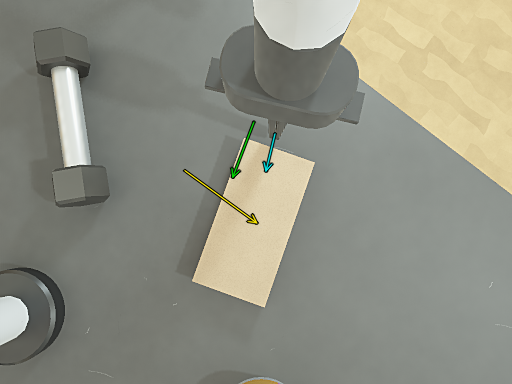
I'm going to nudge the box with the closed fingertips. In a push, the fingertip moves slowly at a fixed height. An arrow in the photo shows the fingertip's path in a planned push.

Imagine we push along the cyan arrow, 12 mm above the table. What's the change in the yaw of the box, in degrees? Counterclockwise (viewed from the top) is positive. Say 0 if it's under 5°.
0
